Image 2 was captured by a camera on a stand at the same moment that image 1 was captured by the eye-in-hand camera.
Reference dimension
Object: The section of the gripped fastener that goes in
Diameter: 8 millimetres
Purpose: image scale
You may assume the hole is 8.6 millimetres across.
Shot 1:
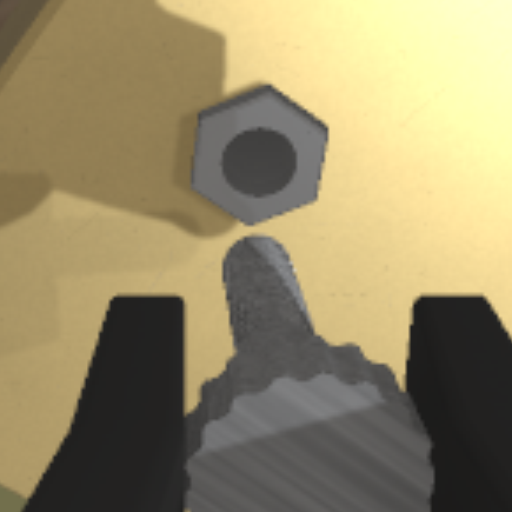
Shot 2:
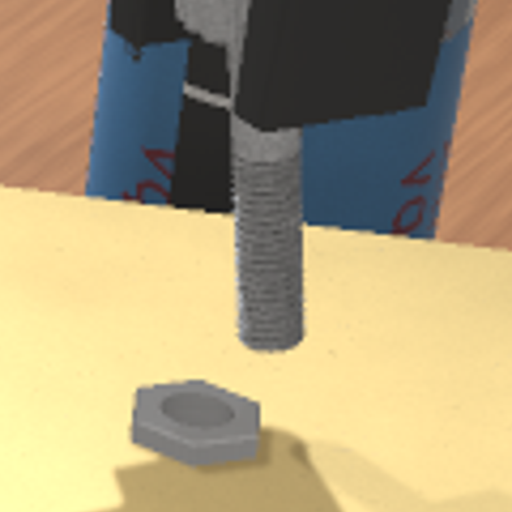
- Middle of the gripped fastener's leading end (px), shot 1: (256, 267)
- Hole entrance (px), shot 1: (259, 163)
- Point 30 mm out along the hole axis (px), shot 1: (276, 298)
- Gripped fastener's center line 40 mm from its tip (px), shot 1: (296, 430)
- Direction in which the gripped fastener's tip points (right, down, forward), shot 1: [-0.03, -0.34, 0.94]
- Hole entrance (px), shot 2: (197, 410)
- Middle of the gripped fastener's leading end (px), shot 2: (271, 337)
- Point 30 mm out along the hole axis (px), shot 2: (230, 176)
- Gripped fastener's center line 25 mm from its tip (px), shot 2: (266, 147)
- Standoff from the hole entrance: 8.2 mm
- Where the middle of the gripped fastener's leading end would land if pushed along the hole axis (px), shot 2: (262, 399)
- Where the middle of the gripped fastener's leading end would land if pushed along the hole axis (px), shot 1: (253, 232)
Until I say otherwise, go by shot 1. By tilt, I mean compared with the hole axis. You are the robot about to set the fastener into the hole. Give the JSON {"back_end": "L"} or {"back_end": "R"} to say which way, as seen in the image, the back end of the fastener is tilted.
{"back_end": "R"}
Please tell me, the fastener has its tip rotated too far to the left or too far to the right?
Too far to the left.
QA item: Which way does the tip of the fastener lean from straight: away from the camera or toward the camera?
The tip leans 9° away from the camera.
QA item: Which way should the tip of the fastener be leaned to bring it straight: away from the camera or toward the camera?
The tip should be leaned 9° toward the camera.
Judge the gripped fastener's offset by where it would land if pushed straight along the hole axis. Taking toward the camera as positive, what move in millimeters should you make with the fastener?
8.8 mm
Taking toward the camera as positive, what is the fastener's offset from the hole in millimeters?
-8.8 mm
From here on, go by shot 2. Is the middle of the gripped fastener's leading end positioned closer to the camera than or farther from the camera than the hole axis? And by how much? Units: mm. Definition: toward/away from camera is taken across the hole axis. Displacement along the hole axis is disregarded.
Farther, 5.2 mm
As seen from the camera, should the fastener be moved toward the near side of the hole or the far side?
near
